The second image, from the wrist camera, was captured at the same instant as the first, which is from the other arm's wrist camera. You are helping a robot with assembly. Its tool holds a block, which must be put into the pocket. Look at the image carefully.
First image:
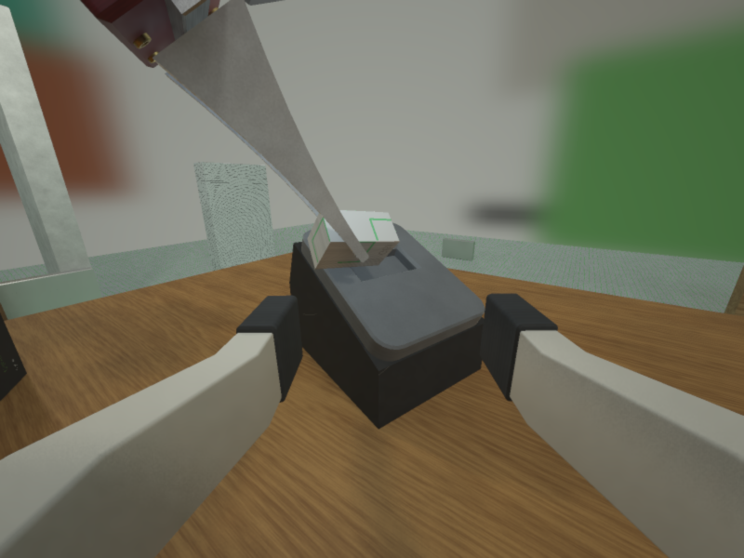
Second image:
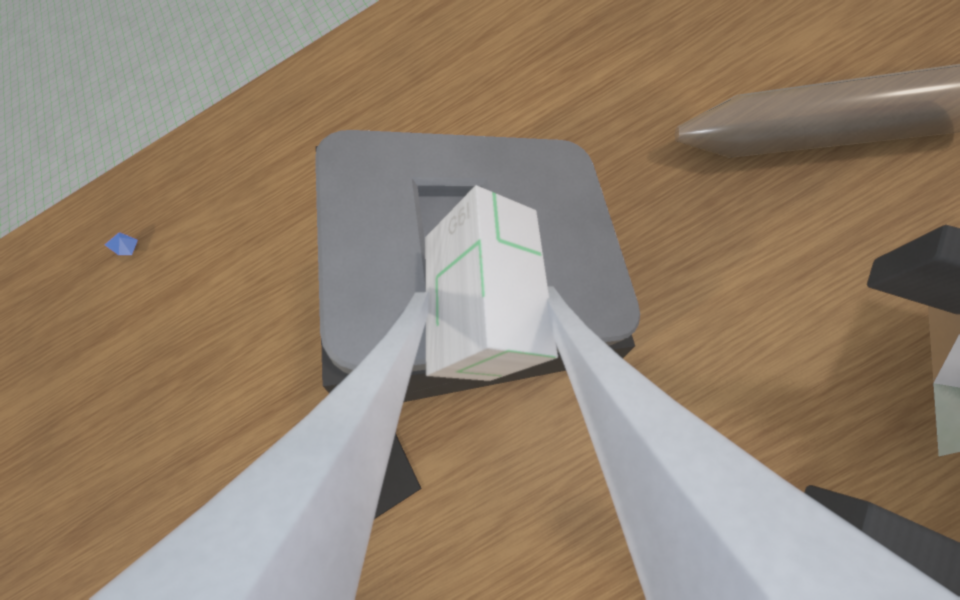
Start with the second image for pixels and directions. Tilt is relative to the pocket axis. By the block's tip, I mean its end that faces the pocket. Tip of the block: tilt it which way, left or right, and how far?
19° to the right
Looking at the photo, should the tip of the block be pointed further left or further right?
It should be pointed further right.
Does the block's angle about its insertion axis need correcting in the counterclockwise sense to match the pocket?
Yes.
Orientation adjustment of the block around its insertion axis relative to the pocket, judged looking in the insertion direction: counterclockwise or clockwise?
counterclockwise
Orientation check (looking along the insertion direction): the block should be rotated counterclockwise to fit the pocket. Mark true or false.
True
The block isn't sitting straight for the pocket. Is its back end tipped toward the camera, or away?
Away
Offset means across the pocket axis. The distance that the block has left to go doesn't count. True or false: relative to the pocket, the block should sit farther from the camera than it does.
True
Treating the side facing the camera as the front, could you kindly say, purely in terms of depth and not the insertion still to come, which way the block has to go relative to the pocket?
Toward the back
